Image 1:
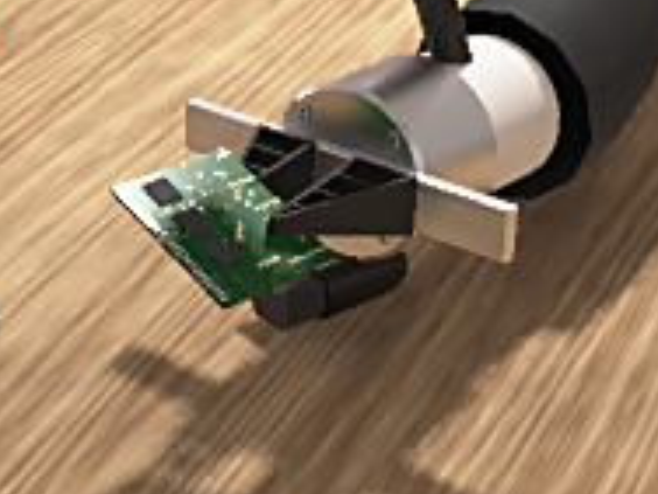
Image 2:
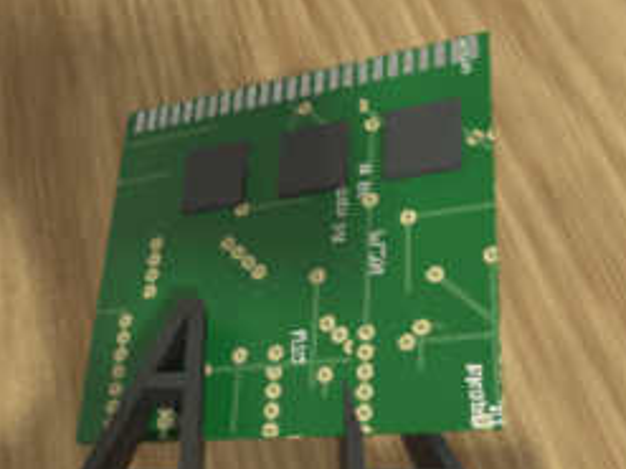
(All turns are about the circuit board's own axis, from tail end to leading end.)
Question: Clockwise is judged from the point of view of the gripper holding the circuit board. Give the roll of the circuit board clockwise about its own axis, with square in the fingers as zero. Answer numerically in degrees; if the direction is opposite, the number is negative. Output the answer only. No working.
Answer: -23
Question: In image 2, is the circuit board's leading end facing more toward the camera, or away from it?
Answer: away
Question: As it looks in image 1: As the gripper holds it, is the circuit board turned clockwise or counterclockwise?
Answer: clockwise
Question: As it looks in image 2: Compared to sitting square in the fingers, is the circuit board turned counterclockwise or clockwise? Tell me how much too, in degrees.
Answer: 23° counterclockwise
